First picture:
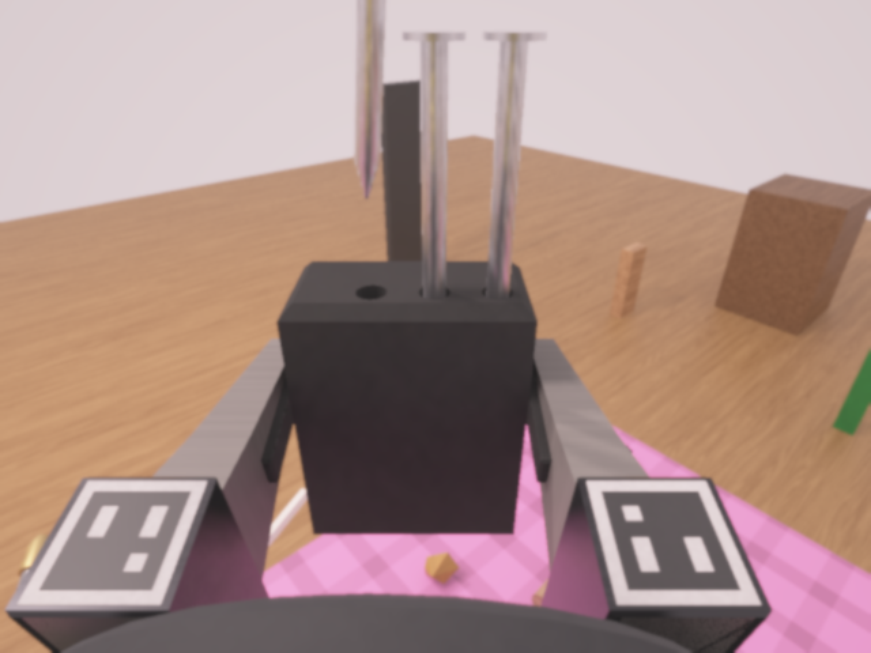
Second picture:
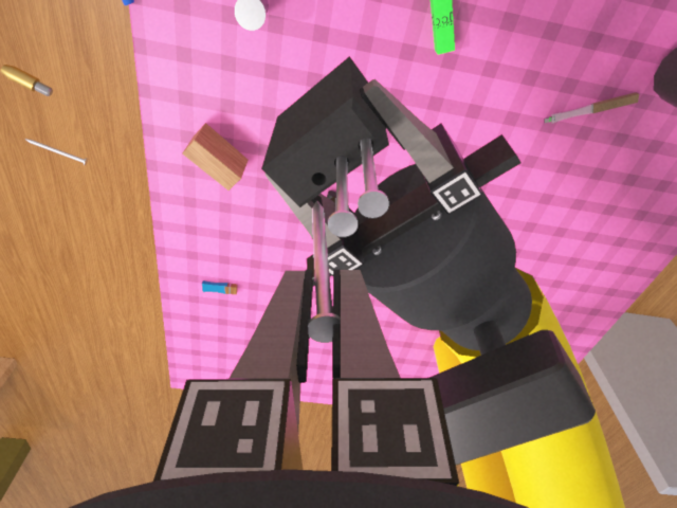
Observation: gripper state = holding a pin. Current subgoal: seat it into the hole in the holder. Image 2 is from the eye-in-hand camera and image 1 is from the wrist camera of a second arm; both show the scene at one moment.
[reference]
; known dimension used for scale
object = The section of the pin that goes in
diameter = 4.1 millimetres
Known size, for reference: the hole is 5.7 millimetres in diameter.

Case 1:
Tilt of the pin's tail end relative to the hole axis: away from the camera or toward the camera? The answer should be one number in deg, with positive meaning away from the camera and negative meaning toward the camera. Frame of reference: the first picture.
-1
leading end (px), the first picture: (366, 198)
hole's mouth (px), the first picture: (371, 292)
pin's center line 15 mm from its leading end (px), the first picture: (368, 99)
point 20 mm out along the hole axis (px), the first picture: (363, 180)
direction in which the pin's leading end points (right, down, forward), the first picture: [-0.09, 0.86, 0.51]
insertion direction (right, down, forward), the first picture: [0.00, 0.86, 0.51]
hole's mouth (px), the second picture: (318, 179)
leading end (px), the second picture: (317, 201)
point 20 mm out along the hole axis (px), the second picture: (316, 207)
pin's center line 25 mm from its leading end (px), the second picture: (319, 241)
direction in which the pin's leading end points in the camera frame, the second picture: [-0.07, -0.59, 0.81]
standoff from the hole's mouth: 17.0 mm
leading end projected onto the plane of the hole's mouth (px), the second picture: (318, 178)
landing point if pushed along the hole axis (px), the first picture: (372, 291)
